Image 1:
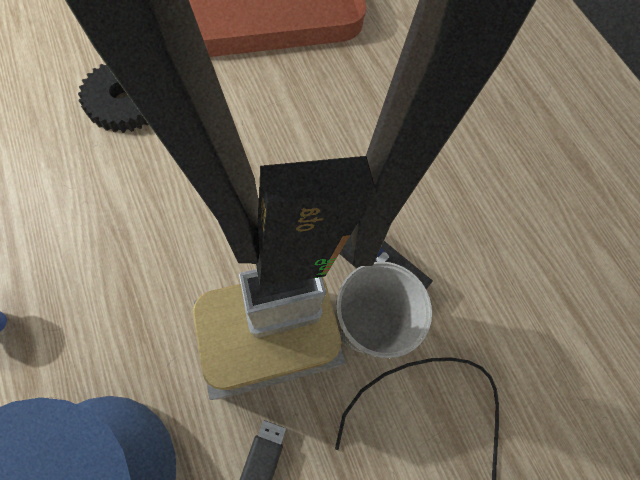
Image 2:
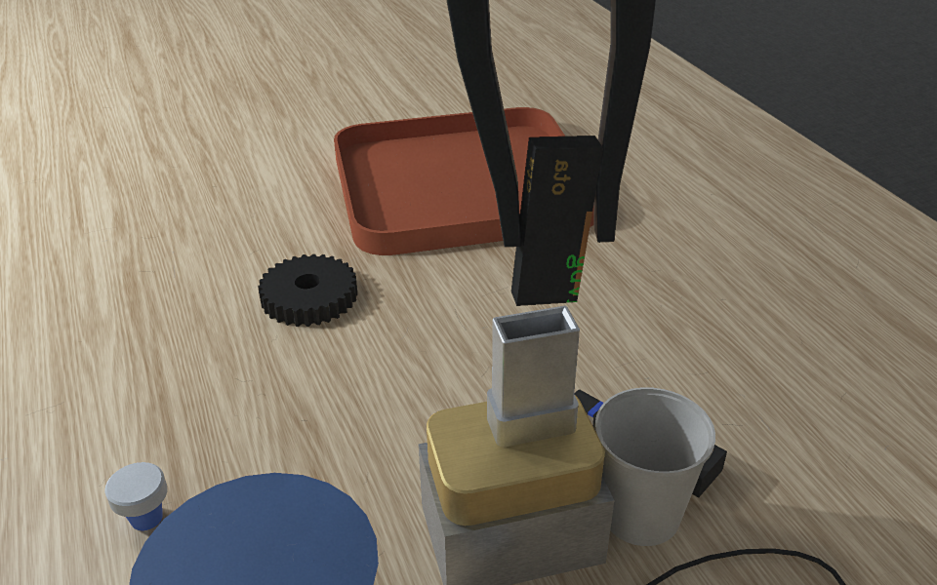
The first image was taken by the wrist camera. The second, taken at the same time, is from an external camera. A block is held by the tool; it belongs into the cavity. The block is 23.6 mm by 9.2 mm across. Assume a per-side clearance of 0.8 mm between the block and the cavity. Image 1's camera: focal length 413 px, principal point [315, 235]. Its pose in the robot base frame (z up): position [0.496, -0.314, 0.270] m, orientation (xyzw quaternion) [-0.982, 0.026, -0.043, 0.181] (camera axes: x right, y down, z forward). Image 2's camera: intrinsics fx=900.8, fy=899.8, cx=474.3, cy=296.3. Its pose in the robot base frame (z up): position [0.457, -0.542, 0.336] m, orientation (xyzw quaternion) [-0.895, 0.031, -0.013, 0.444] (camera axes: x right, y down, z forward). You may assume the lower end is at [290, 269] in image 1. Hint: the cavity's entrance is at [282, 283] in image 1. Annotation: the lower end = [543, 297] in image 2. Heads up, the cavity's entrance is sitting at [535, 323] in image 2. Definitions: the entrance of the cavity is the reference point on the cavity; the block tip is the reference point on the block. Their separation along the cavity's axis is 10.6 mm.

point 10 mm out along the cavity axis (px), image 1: [282, 276]
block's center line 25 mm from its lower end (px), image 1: [298, 244]
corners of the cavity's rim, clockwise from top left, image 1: [246, 277], [311, 263], [318, 289], [252, 305]
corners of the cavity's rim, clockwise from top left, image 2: [500, 320], [562, 309], [571, 326], [508, 337]
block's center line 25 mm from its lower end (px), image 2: [551, 242]
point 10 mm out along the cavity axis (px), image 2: [536, 302]
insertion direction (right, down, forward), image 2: [0.00, 0.80, 0.61]
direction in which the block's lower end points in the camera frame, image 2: [-0.07, 0.80, 0.59]
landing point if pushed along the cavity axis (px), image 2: [542, 319]
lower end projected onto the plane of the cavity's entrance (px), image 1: [290, 277]

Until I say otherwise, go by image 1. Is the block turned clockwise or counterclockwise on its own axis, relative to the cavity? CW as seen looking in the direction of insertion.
clockwise

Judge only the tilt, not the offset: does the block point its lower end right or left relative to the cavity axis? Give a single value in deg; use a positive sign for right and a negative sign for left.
-4

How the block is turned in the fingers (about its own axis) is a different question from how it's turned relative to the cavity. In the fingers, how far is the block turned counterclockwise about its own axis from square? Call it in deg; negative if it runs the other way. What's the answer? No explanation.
12

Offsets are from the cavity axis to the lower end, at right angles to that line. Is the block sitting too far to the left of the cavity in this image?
No

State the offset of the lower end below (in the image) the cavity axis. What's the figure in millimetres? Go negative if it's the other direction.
-2.5

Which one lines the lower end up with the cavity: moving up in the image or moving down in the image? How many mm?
2.5 mm down

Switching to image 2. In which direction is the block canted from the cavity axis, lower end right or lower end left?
left

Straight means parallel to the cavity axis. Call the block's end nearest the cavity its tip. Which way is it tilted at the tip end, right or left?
left

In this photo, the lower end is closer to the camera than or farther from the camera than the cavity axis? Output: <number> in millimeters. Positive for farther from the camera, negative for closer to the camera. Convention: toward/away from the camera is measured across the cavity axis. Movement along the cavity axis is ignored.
2.8

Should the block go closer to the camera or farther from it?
Closer
